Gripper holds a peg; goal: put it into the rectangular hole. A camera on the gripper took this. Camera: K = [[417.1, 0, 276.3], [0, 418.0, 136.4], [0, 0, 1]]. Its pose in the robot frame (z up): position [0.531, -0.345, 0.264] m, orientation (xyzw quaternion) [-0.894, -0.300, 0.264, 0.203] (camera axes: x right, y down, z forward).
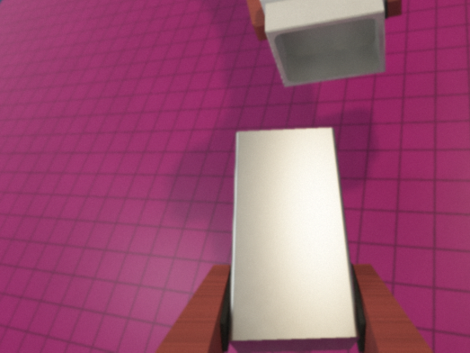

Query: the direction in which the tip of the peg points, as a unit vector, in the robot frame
[-0.70, 0.71, 0.01]
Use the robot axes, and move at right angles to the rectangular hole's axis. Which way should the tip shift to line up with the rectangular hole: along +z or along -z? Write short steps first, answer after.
Move right ≈ 14.4 mm, along [0.70, 0.66, -0.26]
Move farther from the camera ≈ -7.2 mm, along [-0.22, -0.15, -0.96]
z: 14.4 × -0.26 + -7.2 × -0.96 = 3.2 mm
=> +z
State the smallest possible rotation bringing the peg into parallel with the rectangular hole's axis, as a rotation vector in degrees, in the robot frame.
[1, 1, -2]
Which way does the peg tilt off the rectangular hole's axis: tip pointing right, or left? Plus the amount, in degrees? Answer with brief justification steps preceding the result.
Tip at x=285, y=149
50 mm back along its center line: x=293, y=336
If it were straight, that would be at x=288, y=338
The difference has a component of 5.5 px right
At about 4.38 px/mm, that's 5.5 / 4.38 = 1.3 mm
Its tail end leans asin(1.3 / 50) = 1° that way, so its tip points left
=> Left, 1 degree
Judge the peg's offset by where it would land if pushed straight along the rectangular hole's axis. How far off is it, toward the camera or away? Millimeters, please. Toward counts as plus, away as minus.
-7.2 mm
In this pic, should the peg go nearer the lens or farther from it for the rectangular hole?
Nearer
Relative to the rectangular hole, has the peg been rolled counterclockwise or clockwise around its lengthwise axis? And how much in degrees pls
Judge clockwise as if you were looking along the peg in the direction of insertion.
Clockwise, 11 degrees
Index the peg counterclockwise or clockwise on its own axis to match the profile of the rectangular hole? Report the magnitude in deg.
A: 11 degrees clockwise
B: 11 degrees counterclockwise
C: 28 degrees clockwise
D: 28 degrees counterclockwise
B
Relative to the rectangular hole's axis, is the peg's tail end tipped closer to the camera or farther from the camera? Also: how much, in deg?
Closer, 2 degrees
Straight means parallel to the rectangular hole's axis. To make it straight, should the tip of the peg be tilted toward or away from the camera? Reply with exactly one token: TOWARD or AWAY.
TOWARD
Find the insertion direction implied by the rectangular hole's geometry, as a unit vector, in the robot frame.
[-0.68, 0.74, 0.04]
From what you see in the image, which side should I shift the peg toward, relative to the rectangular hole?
The right
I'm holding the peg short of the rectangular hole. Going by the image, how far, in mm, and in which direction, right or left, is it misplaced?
14.4 mm, left
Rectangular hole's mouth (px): x=328, y=53
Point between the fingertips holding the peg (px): x=291, y=276
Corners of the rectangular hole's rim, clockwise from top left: x=272, y=35, x=378, y=16, x=380, y=70, x=288, y=83
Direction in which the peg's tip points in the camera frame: [-0.02, -0.83, 0.56]
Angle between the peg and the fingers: 37 degrees
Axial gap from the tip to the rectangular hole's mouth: 29.5 mm
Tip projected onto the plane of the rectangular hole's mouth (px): x=284, y=71
